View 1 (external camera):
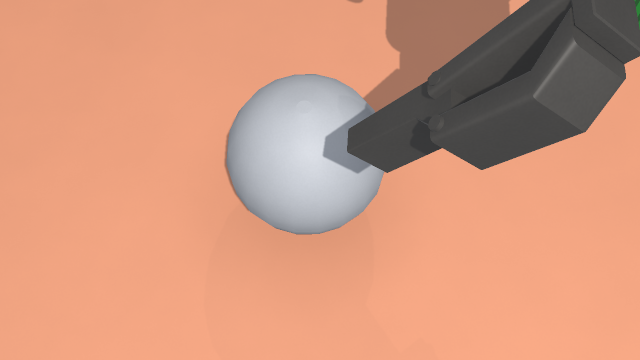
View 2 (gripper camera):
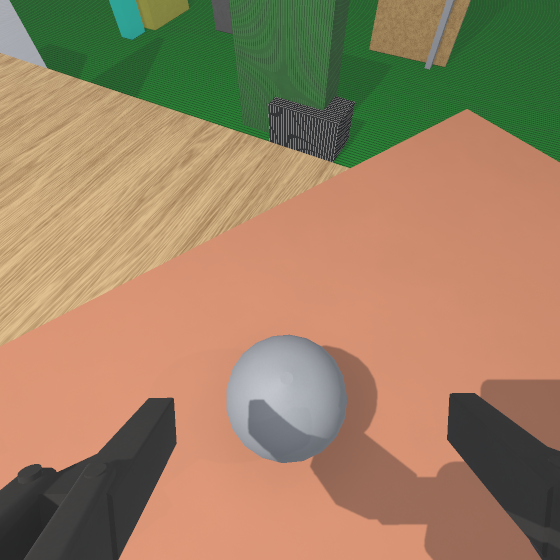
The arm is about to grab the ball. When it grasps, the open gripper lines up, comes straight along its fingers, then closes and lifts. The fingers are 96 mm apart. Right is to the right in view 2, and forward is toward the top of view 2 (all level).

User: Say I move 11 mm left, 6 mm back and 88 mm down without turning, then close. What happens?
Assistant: A finger catches its edge, and pushes it aside.
